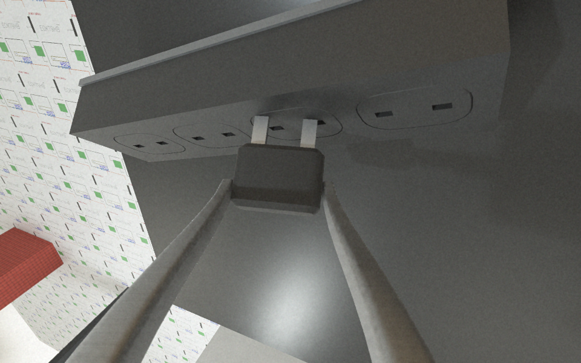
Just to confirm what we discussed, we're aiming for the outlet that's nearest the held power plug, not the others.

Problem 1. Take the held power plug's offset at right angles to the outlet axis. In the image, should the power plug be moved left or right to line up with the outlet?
Right
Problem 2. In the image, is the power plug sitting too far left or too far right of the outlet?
Left
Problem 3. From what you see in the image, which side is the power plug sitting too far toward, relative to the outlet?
The left
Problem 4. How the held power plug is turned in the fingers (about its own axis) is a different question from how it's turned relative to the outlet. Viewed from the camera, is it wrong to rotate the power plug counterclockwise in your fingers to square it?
Yes
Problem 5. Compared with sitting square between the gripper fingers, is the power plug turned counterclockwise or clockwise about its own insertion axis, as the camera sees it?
Counterclockwise
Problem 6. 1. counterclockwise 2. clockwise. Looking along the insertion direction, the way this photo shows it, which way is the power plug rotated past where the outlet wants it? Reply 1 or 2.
2
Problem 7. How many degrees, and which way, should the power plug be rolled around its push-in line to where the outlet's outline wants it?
23.2° counterclockwise.
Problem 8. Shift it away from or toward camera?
Away
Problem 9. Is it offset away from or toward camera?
Toward
